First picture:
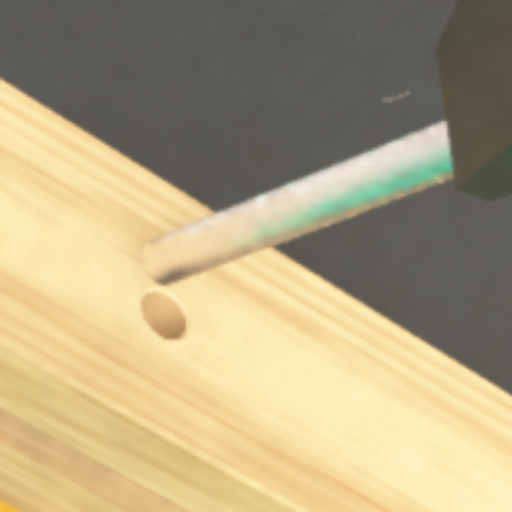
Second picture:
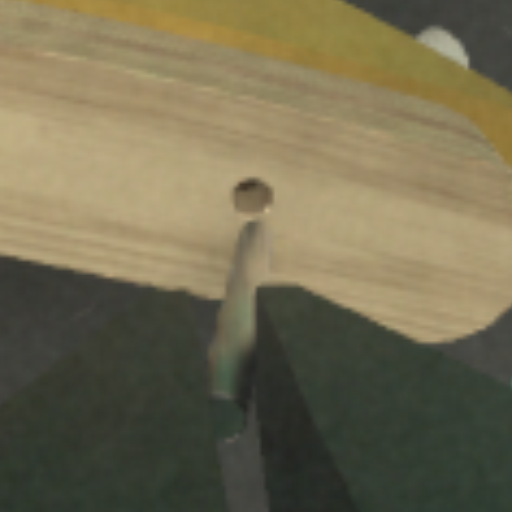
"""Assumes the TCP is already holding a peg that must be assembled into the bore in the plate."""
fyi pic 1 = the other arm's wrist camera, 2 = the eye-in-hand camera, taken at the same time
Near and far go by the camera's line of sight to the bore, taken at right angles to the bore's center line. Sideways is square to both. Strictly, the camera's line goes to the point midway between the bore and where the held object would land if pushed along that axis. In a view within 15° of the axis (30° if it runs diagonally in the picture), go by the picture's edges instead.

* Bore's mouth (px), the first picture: (165, 314)
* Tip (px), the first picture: (158, 263)
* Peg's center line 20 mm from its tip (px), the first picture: (334, 194)
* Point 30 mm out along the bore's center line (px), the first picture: (390, 121)
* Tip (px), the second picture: (256, 235)
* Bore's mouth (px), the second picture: (251, 198)
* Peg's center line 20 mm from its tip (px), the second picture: (245, 293)
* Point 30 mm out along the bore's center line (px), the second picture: (286, 341)
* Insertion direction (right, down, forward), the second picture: [0.09, -0.56, 0.82]
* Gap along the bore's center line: 1 mm
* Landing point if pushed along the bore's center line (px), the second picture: (256, 233)
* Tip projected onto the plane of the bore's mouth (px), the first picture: (154, 266)
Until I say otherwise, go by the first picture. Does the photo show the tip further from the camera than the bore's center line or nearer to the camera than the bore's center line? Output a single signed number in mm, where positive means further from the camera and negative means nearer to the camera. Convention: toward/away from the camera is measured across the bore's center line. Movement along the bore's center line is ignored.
3
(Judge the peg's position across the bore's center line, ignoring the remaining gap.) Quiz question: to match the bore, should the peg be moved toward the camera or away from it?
Toward it
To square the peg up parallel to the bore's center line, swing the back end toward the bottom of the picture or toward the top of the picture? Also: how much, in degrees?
15° up
